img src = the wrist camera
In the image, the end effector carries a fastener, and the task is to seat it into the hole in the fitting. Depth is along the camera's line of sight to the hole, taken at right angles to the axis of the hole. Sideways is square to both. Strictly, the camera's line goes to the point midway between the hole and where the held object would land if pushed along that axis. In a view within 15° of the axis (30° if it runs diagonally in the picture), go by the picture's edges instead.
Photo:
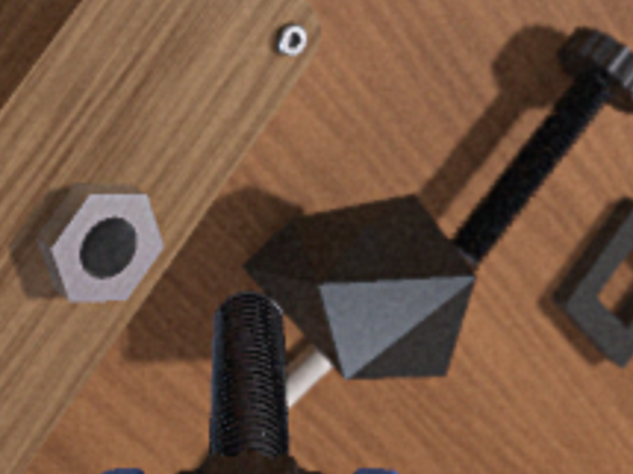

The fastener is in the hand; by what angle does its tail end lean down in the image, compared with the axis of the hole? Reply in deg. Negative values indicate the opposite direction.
21

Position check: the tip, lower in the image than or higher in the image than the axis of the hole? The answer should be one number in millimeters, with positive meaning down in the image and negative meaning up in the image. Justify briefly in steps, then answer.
Tip at x=248, y=321, hole at x=108, y=248
Gap along the axis ≈ 29.7 mm
Pushed straight in, it lands at x=120, y=228
Its miss has a component of 22.4 px up in the image
Scale that way ≈ 8.01 px/mm
Offset = 22.4 / 8.01 = 2.8 mm
=> -2.8

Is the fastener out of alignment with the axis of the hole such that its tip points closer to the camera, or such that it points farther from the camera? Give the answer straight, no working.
Farther

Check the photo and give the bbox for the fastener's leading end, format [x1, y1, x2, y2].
[214, 289, 283, 352]

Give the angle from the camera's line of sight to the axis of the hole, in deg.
37°

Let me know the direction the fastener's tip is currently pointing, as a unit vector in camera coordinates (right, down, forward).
[0.01, -0.24, 0.97]

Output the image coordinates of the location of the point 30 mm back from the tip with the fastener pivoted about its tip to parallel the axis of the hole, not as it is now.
x=420, y=444
